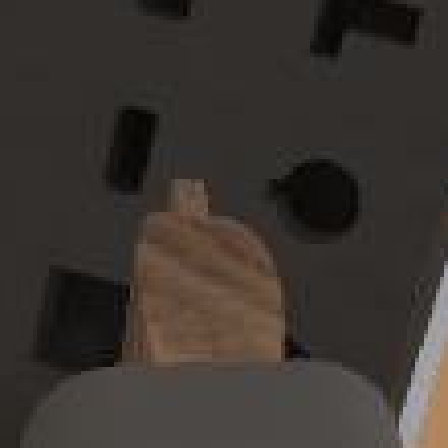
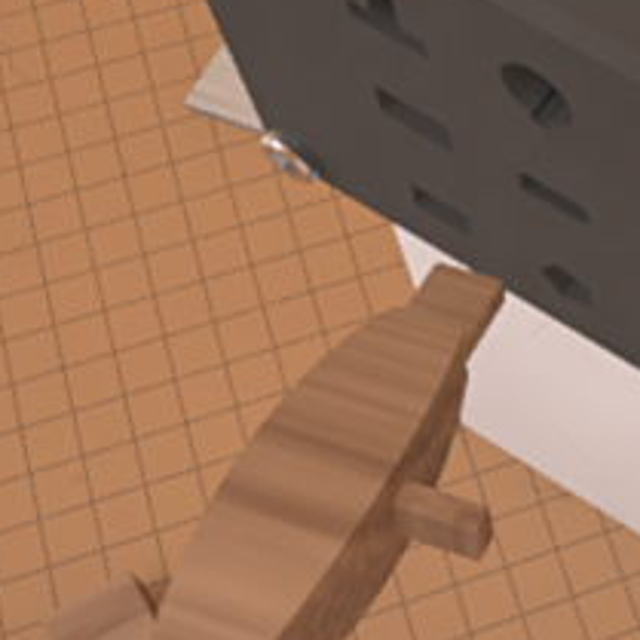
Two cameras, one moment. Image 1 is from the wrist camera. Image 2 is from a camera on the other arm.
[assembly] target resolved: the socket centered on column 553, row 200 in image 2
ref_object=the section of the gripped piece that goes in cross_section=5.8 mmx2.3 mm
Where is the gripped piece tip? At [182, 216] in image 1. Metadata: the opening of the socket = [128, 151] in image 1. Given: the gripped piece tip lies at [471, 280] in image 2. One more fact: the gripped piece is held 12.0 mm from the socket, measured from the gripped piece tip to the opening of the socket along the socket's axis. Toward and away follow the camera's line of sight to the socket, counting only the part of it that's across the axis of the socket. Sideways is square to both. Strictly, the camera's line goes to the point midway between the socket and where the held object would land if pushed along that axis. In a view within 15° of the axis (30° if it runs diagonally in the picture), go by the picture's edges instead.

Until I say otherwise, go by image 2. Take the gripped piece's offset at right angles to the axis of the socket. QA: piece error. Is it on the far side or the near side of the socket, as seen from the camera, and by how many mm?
Near side, 7 mm
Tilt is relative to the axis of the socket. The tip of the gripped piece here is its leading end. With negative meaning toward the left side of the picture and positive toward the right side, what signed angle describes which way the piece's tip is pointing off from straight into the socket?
-5°
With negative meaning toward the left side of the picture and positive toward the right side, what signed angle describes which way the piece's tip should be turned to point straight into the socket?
+5°
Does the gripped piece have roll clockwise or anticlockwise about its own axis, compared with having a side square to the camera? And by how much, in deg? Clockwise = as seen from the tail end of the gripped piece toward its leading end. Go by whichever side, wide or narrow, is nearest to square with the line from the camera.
anticlockwise, 25°
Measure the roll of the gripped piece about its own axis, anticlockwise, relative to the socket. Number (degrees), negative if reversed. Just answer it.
5
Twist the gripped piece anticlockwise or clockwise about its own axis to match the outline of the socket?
clockwise
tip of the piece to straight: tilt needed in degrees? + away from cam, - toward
-19°
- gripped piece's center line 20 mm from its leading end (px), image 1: [196, 334]
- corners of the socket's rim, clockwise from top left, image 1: [119, 104], [157, 114], [137, 197], [100, 187]
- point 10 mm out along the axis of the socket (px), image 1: [102, 165]
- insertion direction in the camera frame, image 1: [0.23, -0.30, 0.93]
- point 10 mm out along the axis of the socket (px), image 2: [480, 291]
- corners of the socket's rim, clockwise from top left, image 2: [519, 171], [585, 210], [588, 228], [523, 190]
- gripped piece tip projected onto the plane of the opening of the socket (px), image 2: [564, 165]
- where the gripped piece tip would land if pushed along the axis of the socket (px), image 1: [209, 195]
